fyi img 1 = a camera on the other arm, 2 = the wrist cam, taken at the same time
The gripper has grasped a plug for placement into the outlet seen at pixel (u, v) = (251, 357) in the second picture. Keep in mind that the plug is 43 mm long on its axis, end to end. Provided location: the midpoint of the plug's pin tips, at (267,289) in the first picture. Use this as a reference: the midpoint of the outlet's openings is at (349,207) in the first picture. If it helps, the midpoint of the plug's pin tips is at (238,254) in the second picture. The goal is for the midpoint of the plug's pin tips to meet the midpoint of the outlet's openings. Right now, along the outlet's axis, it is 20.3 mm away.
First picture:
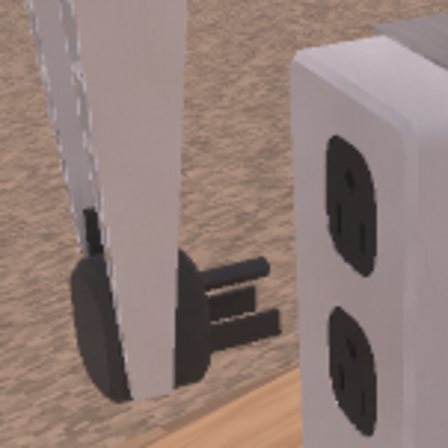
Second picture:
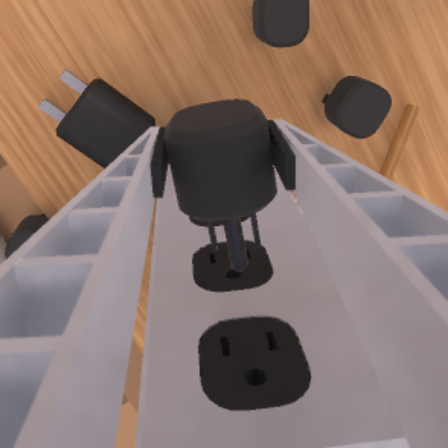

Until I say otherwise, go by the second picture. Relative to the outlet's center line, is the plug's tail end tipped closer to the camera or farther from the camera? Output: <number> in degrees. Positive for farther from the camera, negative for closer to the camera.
0
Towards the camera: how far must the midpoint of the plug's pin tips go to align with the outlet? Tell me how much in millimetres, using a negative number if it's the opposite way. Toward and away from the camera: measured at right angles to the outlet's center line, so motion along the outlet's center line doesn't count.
16.0
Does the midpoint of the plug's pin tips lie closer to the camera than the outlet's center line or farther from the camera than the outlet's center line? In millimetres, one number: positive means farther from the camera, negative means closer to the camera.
16.0
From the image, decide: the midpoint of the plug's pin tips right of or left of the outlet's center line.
left
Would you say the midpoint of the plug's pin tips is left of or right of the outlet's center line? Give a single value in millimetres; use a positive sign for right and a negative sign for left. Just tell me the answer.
-1.0
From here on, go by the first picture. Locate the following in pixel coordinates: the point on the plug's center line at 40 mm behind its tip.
(100,331)
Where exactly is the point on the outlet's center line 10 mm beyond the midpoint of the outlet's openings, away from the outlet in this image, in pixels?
(308,215)
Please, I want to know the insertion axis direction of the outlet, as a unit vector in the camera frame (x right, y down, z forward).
[0.94, -0.24, 0.26]
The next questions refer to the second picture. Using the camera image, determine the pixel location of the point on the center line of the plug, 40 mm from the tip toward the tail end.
(214,123)
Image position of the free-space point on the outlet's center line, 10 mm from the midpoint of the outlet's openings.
(248,325)
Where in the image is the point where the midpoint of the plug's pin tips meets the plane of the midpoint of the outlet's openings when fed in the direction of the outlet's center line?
(243,314)
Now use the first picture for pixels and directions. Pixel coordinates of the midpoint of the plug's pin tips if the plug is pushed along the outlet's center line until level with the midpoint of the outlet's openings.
(349,271)
